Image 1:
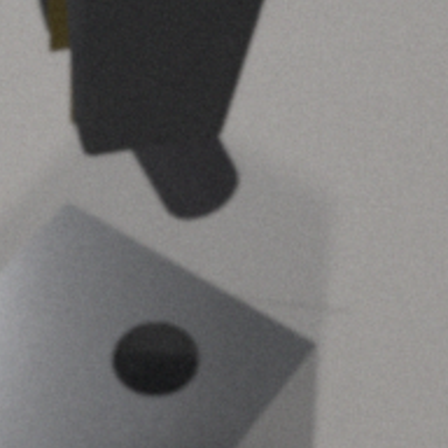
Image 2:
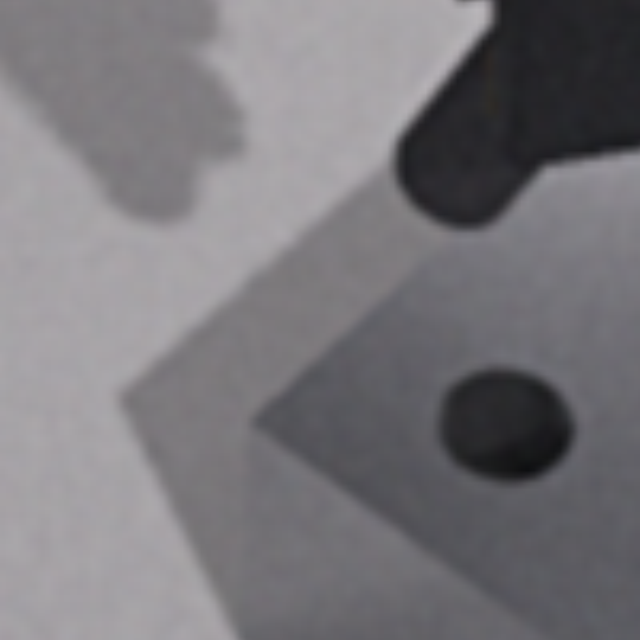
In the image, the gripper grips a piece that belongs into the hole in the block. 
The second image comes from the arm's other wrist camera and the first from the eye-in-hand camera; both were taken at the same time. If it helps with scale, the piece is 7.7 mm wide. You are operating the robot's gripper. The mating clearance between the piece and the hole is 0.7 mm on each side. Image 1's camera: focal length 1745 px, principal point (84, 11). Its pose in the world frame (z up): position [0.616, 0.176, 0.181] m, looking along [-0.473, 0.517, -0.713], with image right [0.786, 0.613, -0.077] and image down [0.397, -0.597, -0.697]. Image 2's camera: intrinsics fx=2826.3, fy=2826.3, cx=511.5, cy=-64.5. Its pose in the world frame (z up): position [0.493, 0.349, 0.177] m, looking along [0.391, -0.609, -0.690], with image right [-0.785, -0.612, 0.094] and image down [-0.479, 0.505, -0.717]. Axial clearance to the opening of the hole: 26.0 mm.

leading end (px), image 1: (201, 188)
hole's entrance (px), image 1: (155, 358)
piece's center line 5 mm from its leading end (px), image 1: (180, 152)
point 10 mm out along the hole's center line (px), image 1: (150, 302)
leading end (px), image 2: (452, 172)
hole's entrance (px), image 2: (505, 424)
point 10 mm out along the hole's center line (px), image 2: (520, 329)
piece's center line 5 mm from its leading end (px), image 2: (488, 129)
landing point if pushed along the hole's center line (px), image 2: (420, 437)
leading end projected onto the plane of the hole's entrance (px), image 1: (208, 345)
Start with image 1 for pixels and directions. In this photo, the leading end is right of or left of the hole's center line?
right
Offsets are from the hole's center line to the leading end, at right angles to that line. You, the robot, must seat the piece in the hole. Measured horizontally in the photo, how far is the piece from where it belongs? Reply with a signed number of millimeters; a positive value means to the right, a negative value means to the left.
+5.6 mm
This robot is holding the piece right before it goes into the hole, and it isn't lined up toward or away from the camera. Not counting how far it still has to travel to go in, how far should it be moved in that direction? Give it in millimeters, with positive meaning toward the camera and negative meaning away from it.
+1.3 mm
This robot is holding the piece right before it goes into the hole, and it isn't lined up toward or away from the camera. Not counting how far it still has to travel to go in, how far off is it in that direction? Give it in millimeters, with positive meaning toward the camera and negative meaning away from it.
-1.3 mm
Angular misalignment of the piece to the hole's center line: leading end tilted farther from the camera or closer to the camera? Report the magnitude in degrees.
9 degrees closer
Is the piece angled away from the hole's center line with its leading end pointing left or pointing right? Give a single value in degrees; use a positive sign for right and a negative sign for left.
20
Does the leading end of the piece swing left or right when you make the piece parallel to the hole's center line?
left
